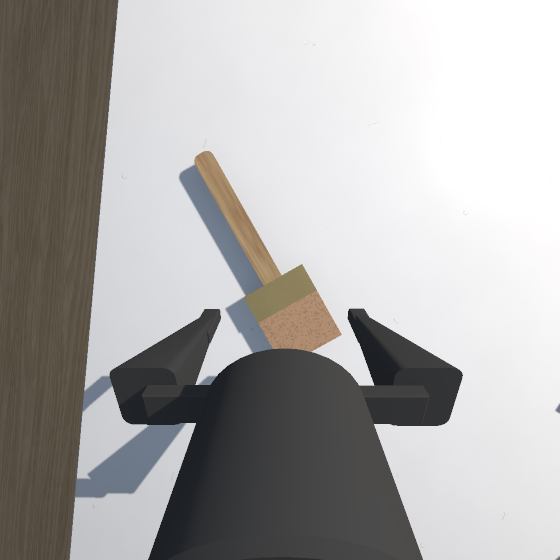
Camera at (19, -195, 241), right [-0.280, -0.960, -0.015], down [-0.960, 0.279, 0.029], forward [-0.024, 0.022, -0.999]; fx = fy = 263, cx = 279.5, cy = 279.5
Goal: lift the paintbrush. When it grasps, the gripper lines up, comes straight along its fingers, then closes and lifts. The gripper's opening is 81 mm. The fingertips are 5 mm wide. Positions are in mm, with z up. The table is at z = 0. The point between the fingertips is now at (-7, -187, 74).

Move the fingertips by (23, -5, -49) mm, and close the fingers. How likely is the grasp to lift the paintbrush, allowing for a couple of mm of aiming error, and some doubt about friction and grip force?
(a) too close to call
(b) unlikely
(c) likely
b
